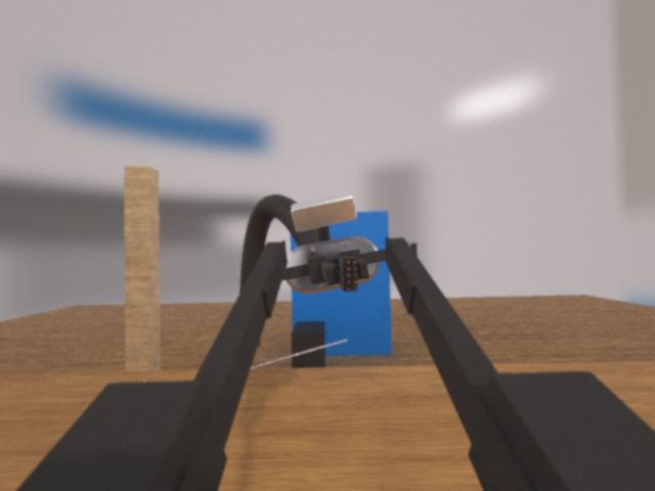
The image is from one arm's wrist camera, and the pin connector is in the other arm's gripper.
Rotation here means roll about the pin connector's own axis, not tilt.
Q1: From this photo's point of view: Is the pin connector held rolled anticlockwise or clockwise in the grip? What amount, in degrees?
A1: clockwise, 9°
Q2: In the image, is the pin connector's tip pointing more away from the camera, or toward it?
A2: toward
